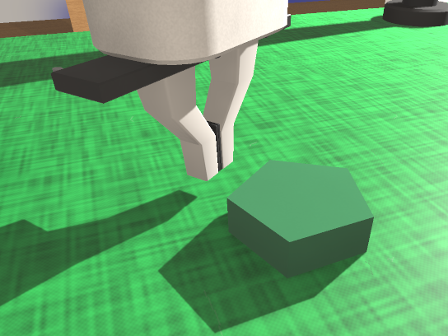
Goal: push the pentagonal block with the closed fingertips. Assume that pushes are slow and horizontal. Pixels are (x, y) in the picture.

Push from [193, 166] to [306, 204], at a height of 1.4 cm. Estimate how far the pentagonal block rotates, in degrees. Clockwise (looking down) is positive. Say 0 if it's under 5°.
0
